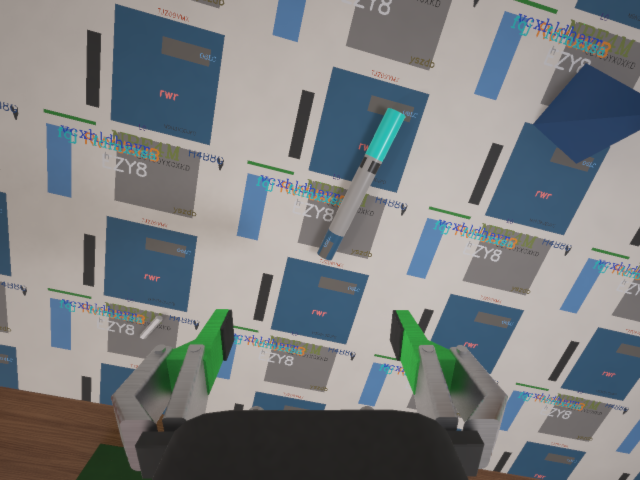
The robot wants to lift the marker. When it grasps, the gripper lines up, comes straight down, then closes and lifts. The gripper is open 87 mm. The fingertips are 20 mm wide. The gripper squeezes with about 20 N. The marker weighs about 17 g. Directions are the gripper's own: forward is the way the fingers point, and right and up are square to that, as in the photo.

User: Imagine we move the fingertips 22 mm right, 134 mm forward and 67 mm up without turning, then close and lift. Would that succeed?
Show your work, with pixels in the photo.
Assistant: Open fingertips: (289, 170) and (388, 171)
Their height above the table: 6 mm
Way in: clear.
The fingers overlap it by 10 mm from their tips.
Width at the pads: 20 mm
Once gripped, the pads press on it head-on.
Weight: about 17 g
Center of mass: (358, 188), 17 mm horizontally from the middle of where it's gripped
The pads can hold that.
Answer: Yes.
